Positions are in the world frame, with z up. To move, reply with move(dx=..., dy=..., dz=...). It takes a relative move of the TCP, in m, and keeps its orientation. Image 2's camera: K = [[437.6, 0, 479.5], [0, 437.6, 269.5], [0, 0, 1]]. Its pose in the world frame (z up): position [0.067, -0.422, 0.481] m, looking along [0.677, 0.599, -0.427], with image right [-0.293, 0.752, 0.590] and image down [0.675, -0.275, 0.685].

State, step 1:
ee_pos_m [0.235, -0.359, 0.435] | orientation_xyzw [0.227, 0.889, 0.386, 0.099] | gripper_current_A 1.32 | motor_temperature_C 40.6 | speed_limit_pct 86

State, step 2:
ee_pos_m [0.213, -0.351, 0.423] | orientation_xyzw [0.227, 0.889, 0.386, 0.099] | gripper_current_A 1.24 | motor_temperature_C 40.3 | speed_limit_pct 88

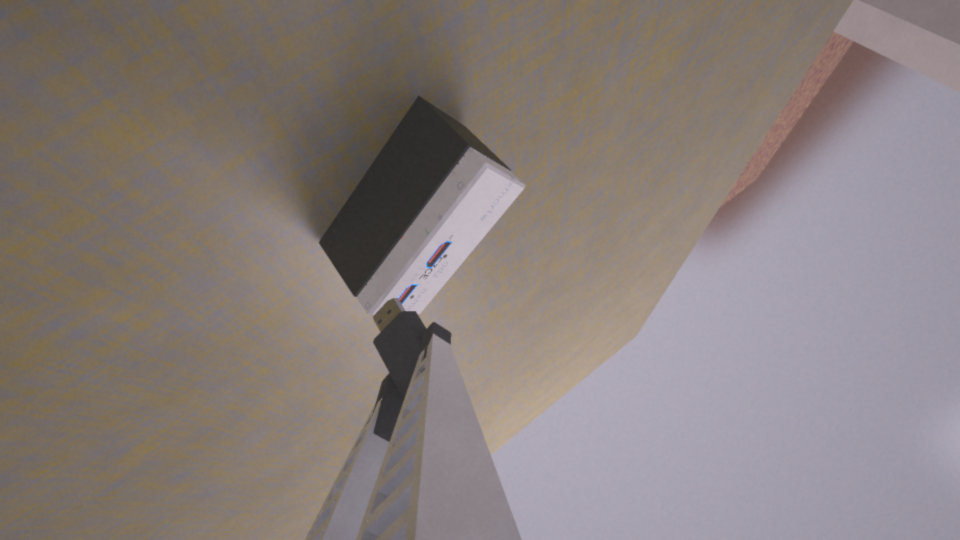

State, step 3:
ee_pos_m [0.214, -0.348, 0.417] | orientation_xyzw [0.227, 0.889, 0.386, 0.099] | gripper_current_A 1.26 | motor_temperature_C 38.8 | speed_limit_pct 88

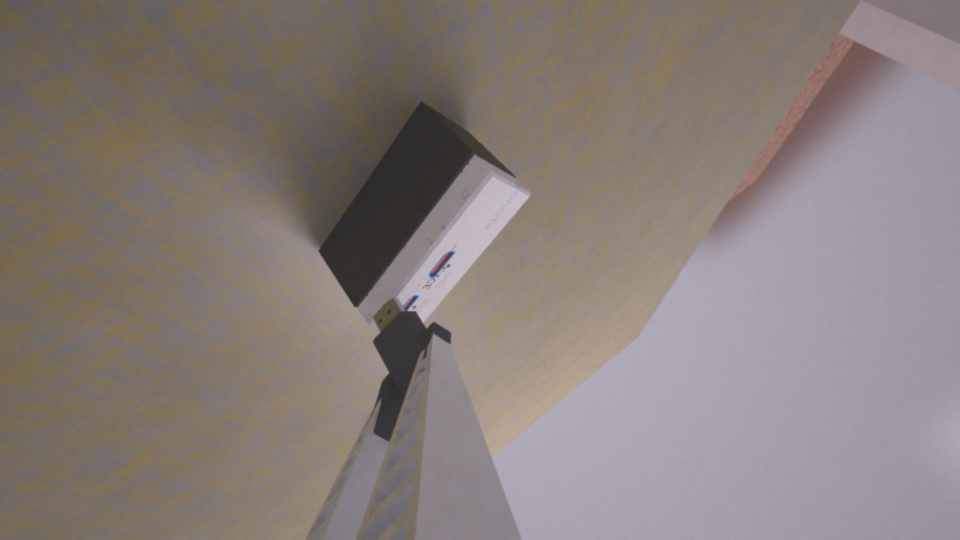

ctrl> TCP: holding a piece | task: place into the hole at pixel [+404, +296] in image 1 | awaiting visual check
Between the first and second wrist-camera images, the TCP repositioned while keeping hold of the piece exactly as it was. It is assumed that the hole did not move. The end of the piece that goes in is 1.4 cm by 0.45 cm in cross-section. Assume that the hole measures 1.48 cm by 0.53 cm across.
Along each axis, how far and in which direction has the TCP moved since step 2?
[0.001, 0.003, -0.006]
